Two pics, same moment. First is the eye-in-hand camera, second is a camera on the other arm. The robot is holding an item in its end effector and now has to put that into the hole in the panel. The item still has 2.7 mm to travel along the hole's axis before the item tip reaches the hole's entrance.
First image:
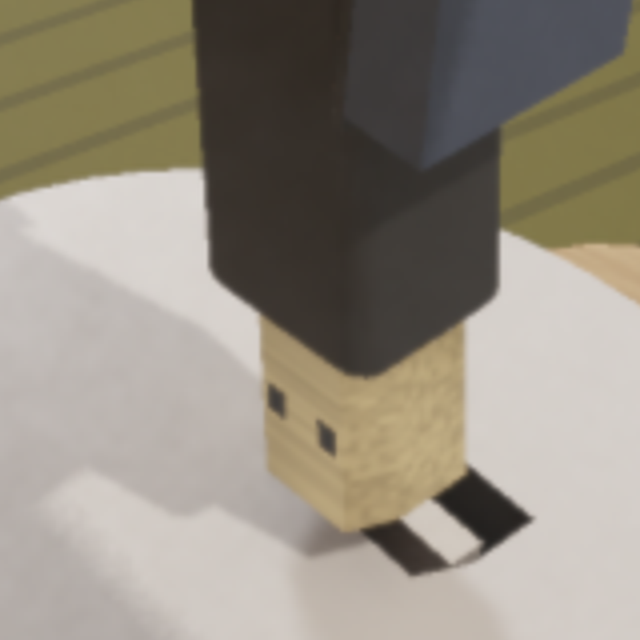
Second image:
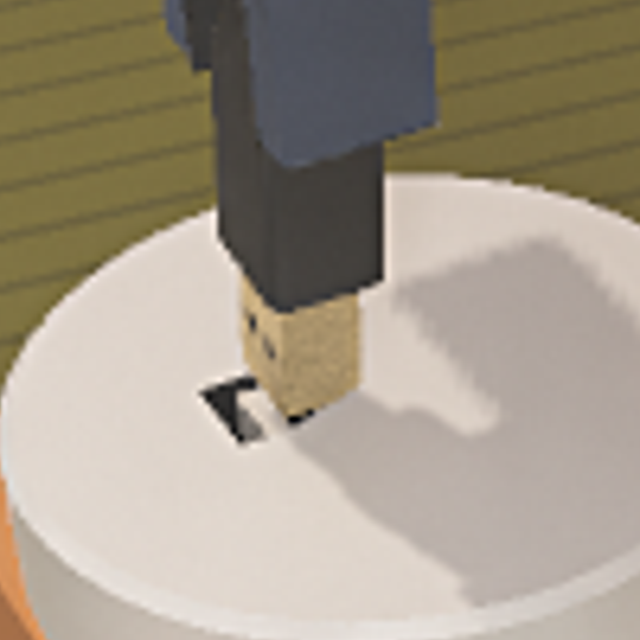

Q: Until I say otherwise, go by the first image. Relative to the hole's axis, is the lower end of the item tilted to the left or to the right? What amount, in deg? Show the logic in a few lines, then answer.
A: Lower end at (356, 469)
20 mm back along its center line: (348, 153)
If it were straight, that would be at (391, 168)
The difference has a component of 45.6 px to the left
At about 21.84 px/mm, that's 45.6 / 21.84 = 2.1 mm
Its upper end leans asin(2.1 / 20) = 6° that way, so its lower end points to the right
Final answer: 6° right

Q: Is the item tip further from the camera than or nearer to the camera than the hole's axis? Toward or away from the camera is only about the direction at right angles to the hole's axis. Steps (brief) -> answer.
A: The first image: lower end at (356, 469), hole at (422, 502)
The second image: lower end at (304, 378), hole at (263, 403)
Let g be the gap along the axis, d the offset away from the first image's camera, and s the offset to the right in the first image
s ≈ -3.5 mm
In the first image it looks 0.9 mm out along the axis: 0.67 g + 0.74 d + 0.02 s = 0.9
In the second image it looks 1.6 mm out along the axis: 0.81 g - 0.5 d + 0.31 s = 1.6
Solving: g = 2.6 mm, d = -1.1 mm
Final answer: Nearer
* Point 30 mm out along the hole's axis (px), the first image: (486, 40)
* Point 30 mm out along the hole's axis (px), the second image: (222, 82)
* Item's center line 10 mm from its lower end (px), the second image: (302, 281)
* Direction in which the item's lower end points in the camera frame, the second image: [-0.07, 0.67, 0.74]
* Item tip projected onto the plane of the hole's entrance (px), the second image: (307, 405)
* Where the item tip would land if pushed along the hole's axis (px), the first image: (352, 505)

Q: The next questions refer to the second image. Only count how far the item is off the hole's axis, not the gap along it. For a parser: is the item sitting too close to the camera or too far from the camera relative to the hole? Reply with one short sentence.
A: It is too close to the camera.

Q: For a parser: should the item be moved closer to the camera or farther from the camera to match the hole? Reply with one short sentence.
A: It should be moved farther from the camera.
